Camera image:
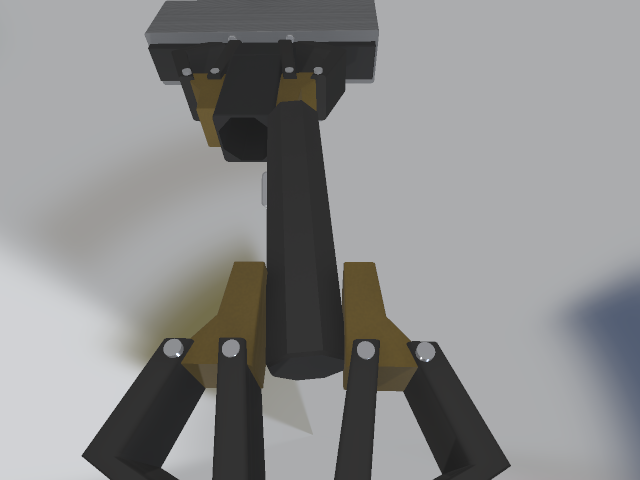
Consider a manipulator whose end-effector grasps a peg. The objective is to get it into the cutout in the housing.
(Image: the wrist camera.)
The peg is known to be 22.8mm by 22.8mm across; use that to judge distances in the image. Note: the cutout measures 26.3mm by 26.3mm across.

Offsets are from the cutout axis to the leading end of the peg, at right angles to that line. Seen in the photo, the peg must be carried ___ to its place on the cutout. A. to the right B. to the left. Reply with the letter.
B
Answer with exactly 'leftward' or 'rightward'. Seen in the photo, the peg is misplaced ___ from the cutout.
rightward
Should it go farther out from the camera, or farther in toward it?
Farther out from the camera, 17.3 mm.
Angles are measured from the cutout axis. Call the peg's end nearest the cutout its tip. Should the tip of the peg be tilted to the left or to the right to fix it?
The tip should be tilted to the right.
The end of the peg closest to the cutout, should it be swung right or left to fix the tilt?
It should be swung right.
